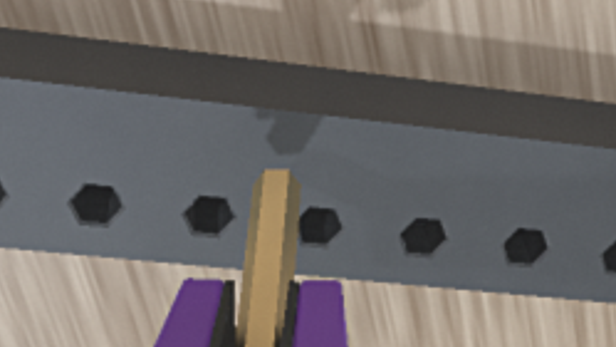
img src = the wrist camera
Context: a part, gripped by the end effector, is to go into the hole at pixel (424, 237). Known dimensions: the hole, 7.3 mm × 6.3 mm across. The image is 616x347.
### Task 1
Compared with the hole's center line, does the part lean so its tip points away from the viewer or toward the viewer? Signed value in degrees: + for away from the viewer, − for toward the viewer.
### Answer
-8

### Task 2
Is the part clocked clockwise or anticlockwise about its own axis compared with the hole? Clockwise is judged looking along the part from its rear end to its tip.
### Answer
Anticlockwise

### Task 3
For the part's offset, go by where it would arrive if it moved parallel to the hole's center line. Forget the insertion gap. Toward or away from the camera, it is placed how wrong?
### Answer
Too much toward the camera

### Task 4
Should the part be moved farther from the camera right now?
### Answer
Yes

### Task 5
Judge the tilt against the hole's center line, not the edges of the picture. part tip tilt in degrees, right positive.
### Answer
9

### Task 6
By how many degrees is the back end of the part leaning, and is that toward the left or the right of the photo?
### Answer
9°, toward the left.
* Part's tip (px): (277, 183)
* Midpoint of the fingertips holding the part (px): (262, 335)
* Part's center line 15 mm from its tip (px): (269, 261)
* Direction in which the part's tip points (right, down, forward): [0.00, -0.60, 0.80]
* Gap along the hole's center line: 6.6 mm
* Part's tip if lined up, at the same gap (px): (431, 264)
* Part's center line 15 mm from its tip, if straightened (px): (284, 247)
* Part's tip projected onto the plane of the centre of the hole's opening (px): (274, 157)
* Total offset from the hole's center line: 26.9 mm
